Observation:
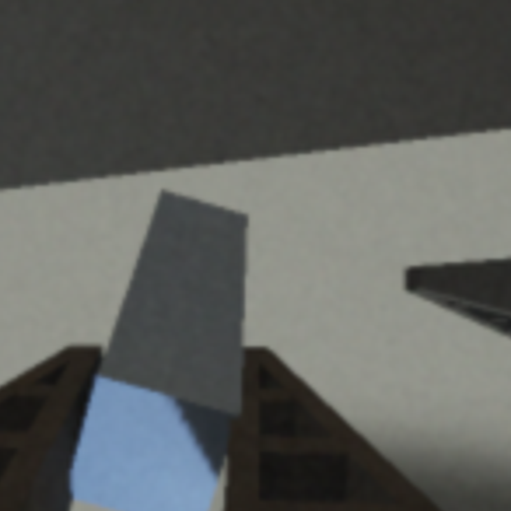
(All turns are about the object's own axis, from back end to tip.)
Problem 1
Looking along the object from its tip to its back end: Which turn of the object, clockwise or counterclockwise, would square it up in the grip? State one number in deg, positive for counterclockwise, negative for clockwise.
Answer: -16

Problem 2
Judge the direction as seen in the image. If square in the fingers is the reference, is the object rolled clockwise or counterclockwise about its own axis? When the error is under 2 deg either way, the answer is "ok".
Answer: Clockwise

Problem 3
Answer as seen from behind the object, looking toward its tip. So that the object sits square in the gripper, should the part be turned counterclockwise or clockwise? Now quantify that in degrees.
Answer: Counterclockwise, 16 deg
